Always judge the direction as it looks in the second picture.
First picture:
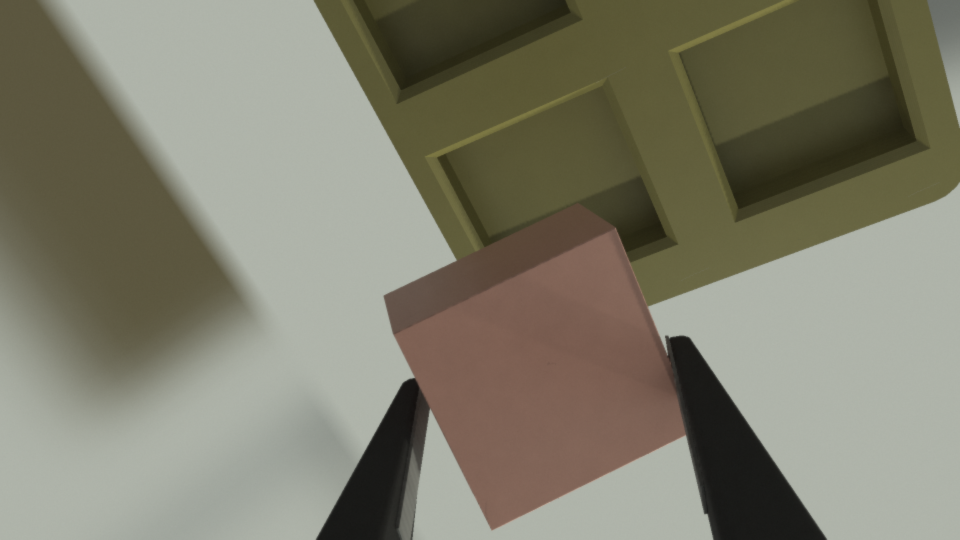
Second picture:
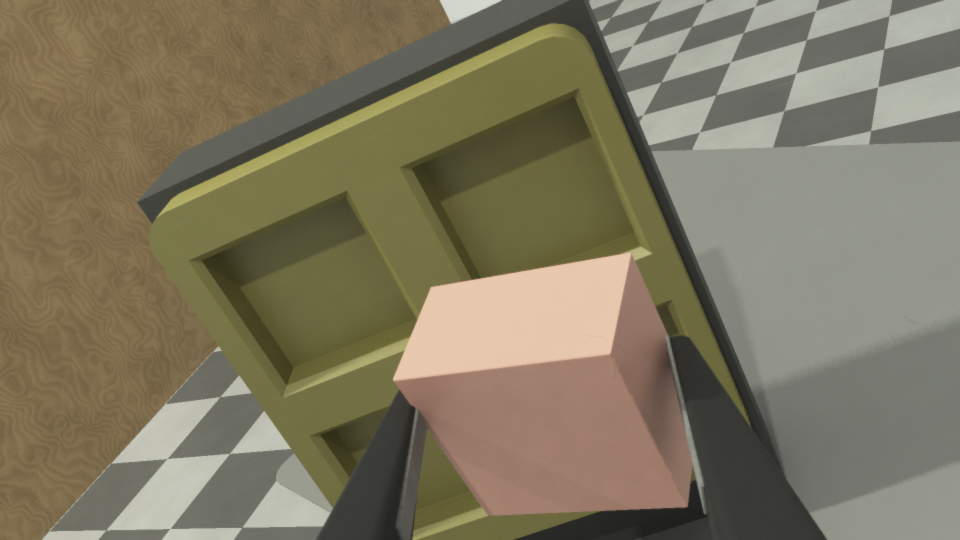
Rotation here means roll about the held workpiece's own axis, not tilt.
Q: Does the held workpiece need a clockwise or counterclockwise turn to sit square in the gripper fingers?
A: Clockwise
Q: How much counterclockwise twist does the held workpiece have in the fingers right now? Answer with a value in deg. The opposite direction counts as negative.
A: 12
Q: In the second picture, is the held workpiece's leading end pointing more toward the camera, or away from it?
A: Away
